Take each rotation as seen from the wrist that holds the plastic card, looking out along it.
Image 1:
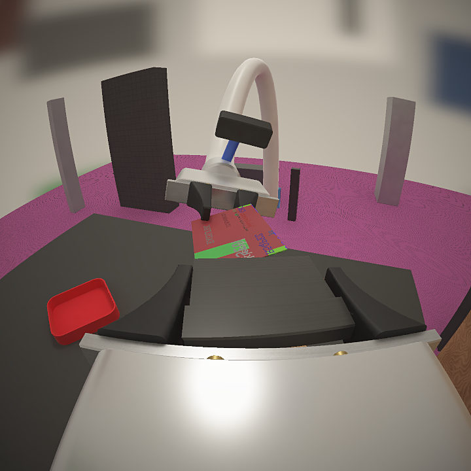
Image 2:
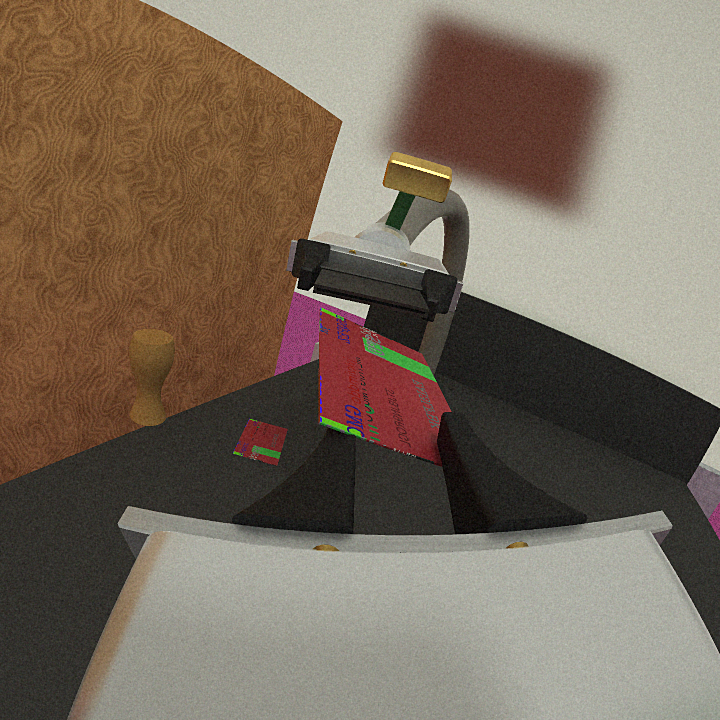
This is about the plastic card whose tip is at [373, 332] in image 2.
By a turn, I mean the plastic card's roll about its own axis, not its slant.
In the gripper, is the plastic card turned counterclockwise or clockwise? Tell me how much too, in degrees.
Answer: 25° clockwise
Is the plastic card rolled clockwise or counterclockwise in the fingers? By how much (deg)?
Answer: 25° clockwise
